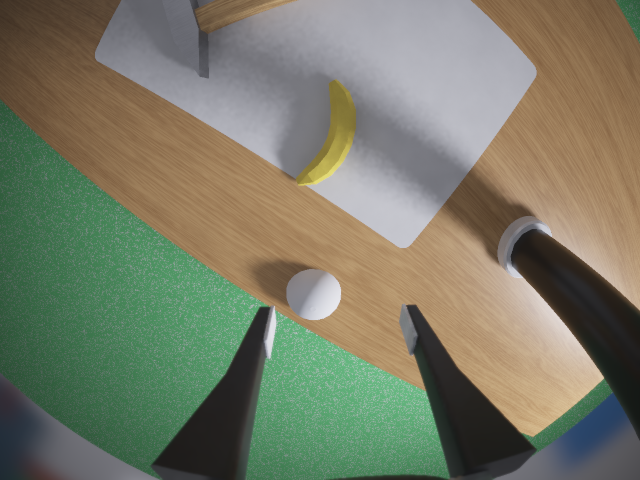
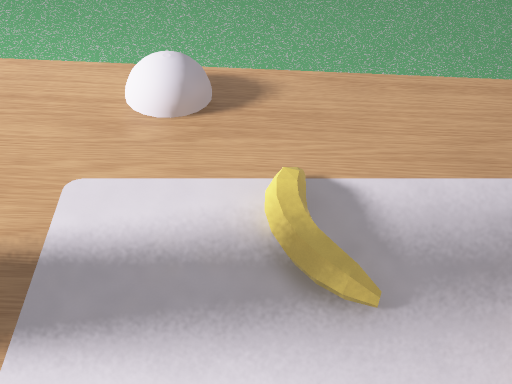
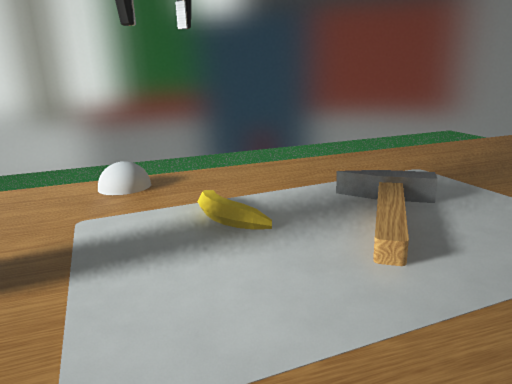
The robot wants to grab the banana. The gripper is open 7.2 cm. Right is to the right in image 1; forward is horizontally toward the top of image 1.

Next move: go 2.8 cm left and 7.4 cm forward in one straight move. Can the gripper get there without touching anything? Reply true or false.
true
